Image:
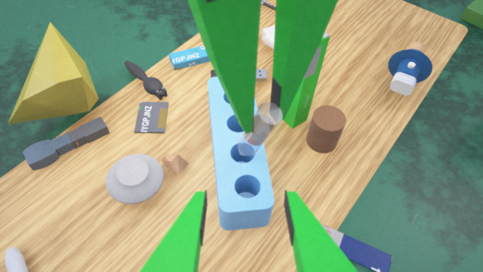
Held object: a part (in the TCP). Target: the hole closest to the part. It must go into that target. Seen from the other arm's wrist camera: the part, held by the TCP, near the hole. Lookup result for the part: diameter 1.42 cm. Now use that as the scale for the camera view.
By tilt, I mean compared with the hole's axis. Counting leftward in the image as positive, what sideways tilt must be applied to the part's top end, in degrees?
15.4°
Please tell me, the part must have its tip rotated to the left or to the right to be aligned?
To the right.
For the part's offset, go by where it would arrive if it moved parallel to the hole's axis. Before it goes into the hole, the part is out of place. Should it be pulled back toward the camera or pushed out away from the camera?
Pushed out
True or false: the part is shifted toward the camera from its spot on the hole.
True
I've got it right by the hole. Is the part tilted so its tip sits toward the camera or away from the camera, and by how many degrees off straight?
Tip away from the camera, 7.6°
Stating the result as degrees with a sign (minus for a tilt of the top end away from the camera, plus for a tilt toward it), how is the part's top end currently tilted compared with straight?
+7.6°
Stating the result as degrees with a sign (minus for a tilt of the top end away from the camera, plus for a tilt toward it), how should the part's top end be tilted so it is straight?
-7.6°
